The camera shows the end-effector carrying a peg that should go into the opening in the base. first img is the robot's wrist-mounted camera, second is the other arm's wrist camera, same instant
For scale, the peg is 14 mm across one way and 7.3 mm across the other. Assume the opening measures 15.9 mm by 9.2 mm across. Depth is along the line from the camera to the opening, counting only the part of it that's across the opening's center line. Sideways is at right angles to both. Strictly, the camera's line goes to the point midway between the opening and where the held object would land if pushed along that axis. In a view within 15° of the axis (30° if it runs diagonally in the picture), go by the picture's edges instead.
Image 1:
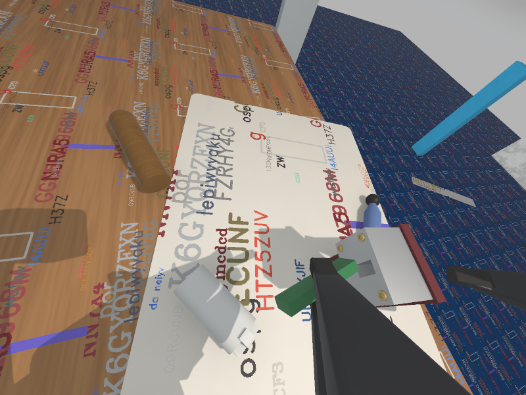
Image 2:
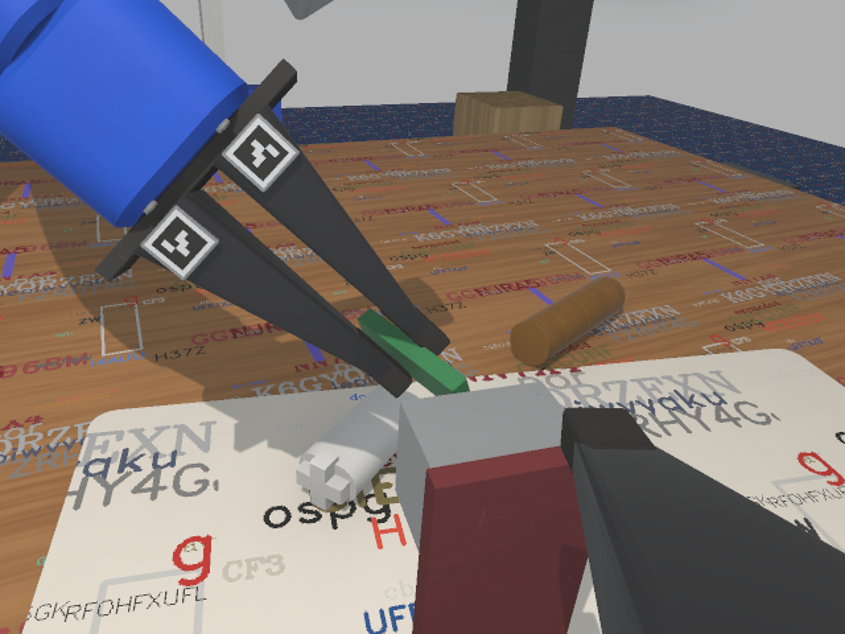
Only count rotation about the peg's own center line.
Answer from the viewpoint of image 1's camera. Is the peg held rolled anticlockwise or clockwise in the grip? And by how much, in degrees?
Anticlockwise, 22°
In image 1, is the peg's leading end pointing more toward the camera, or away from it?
Away
